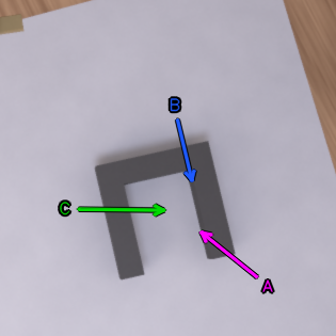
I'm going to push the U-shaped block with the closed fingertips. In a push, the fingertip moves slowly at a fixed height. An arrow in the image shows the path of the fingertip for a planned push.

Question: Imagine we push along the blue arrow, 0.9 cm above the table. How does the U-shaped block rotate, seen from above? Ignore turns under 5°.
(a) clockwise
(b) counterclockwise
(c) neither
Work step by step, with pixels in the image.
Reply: The push goes from (177, 120) to (191, 180).
In the image, it goes mostly down.
The center of mass is at (161, 200).
The push's line passes right of the center of mass.
Pushing down, right of the center of mass, turns it clockwise.
Answer: a
